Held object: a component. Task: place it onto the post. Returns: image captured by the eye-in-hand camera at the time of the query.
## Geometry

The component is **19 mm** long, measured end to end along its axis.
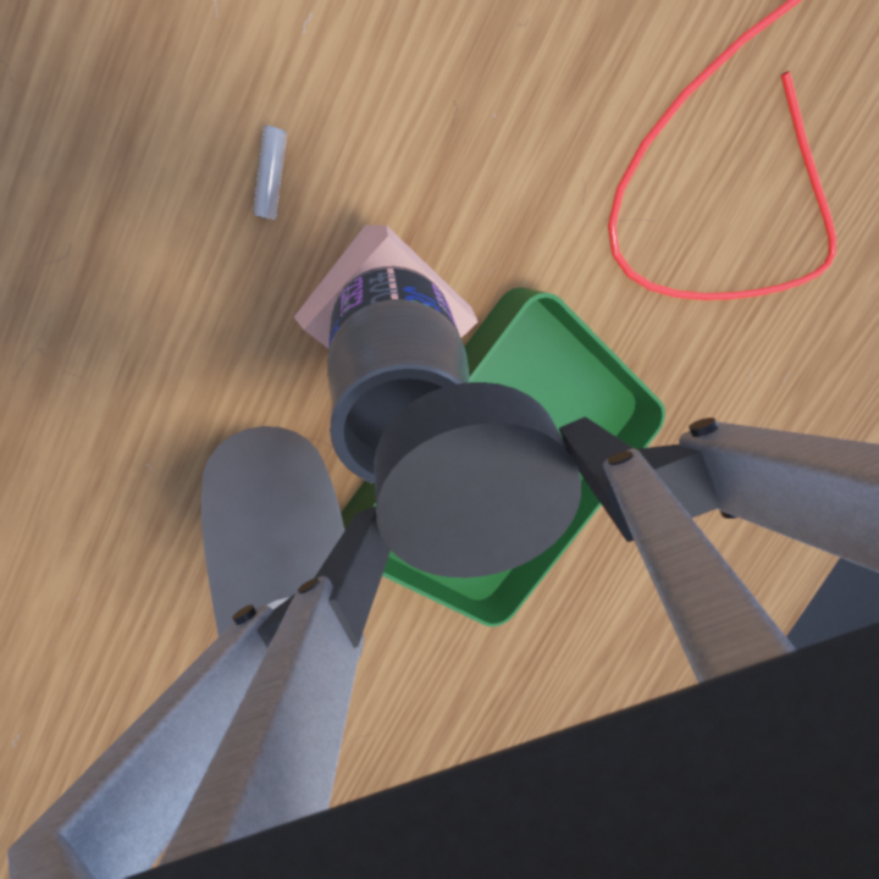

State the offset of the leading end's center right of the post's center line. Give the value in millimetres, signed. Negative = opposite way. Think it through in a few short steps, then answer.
Leading end at [467, 462], post at [406, 432]
Gap along the axis ≈ 22.9 mm
Pushed straight on, it lands at [456, 419]
Its miss has a component of 51.2 px right
Scale that way ≈ 3.08 px/mm
Offset = 51.2 / 3.08 = 16.6 mm
Answer: 16.6

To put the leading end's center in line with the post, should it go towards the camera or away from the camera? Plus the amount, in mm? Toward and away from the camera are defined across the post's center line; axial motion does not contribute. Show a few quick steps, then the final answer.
Leading end at [467, 462], post at [406, 432]
Gap along the axis ≈ 22.9 mm
Pushed straight on, it lands at [456, 419]
Its miss has a component of 3.7 px towards the camera
Scale that way ≈ 2.52 px/mm
Offset = 3.7 / 2.52 = 1.5 mm
Answer: away, 1.5 mm

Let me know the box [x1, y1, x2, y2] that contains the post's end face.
[332, 368, 477, 487]

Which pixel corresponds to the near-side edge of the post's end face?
[391, 370]

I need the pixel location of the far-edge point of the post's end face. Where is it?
[419, 486]

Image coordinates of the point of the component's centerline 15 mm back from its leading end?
[477, 497]

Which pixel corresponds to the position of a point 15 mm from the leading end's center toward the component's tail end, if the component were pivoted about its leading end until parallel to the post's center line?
[477, 497]
